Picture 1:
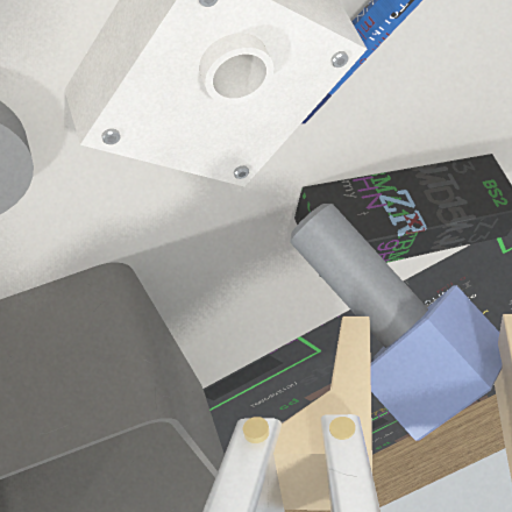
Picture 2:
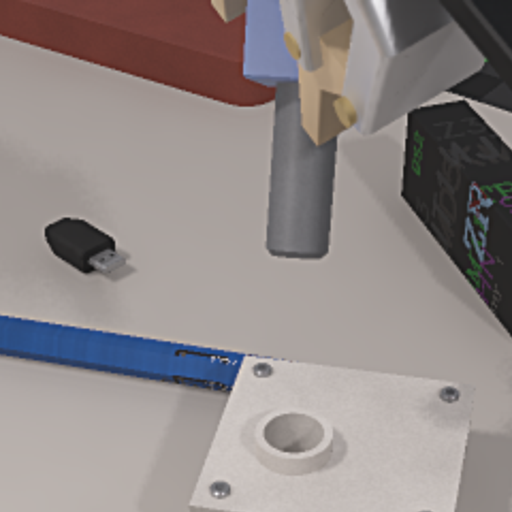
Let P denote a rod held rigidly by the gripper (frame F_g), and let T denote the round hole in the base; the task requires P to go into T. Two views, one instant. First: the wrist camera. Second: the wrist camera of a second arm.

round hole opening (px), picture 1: [239, 76]
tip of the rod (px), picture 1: [307, 219]
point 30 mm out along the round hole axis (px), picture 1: [281, 171]
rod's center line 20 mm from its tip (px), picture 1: [370, 289]
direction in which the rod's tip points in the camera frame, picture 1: [-0.67, -0.74, 0.05]
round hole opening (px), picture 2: [293, 432]
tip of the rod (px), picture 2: [296, 256]
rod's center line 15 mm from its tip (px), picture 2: [302, 176]
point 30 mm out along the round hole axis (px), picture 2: [295, 318]
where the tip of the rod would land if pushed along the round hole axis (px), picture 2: [293, 429]
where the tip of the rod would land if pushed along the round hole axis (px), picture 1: [244, 77]
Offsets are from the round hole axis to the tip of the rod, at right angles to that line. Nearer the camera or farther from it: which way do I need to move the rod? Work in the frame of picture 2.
Nearer the camera.
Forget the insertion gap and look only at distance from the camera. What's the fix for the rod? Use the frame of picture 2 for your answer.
Move it toward the camera.
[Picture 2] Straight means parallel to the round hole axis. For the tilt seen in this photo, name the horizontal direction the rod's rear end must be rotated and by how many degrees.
Left, 3°
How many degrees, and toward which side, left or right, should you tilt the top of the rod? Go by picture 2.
3 degrees, left
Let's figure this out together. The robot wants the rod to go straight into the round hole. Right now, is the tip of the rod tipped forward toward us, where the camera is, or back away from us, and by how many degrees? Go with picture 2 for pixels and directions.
Forward toward us, 29 degrees.
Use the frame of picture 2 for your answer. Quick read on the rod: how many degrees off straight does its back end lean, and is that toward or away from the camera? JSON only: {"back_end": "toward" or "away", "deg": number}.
{"back_end": "away", "deg": 29}
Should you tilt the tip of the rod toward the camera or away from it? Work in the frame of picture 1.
away
